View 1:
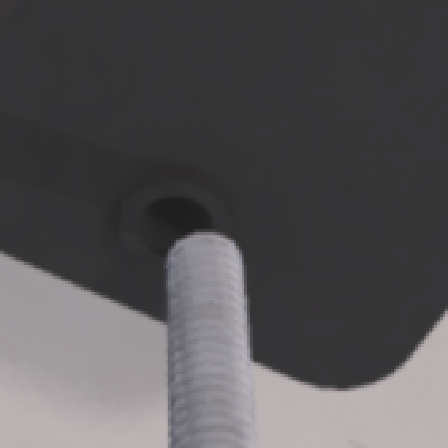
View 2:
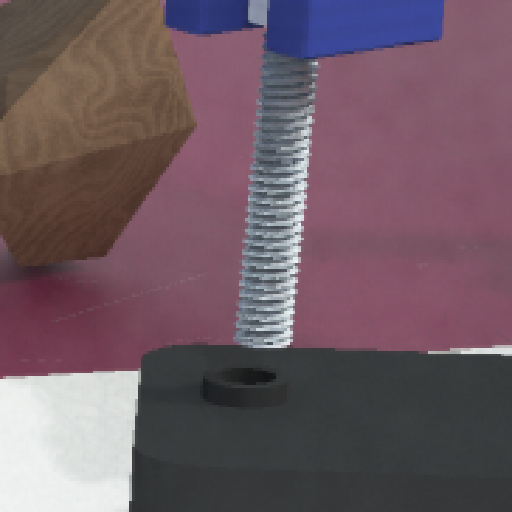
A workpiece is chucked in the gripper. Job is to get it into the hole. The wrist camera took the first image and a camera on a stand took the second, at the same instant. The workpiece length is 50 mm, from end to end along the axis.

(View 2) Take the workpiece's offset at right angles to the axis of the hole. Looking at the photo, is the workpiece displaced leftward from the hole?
No
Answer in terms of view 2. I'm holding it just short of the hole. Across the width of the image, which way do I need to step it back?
To the left.
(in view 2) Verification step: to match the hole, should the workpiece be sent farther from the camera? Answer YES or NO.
YES
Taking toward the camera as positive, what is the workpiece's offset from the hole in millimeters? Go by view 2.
2.5 mm
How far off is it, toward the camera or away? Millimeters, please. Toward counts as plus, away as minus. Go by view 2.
+2.5 mm
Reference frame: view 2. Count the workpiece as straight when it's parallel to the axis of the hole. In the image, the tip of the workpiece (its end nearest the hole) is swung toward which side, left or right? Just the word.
left
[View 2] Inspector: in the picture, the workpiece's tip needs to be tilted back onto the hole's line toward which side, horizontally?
Right
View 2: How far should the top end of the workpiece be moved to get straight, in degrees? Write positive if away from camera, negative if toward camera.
+2.0°
